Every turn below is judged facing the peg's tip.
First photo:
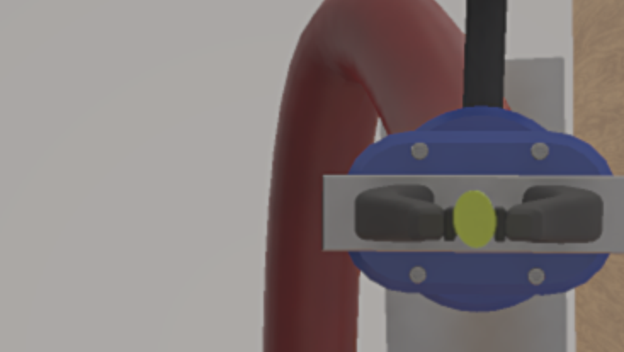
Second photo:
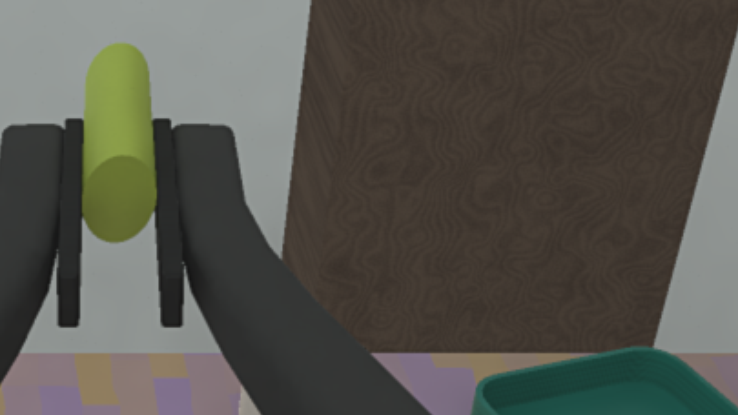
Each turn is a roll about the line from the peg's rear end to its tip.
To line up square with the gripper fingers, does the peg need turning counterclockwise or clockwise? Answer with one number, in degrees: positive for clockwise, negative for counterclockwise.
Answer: 10
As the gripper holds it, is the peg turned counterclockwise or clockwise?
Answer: counterclockwise
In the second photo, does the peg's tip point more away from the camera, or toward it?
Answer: away
